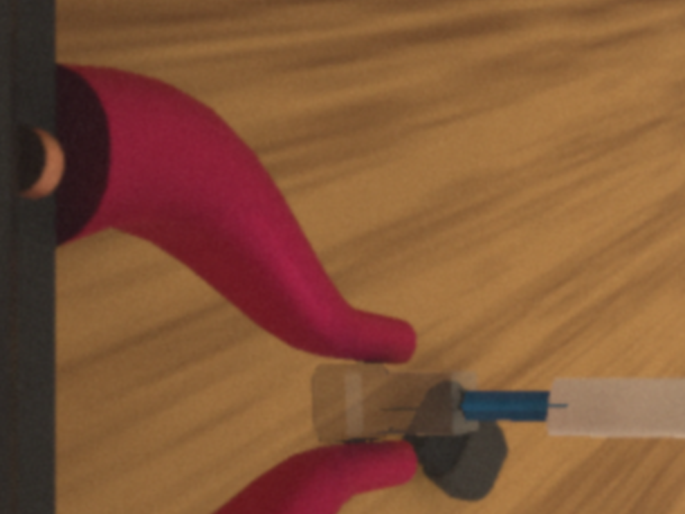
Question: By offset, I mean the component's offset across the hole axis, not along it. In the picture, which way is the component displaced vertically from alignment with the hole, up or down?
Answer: Down
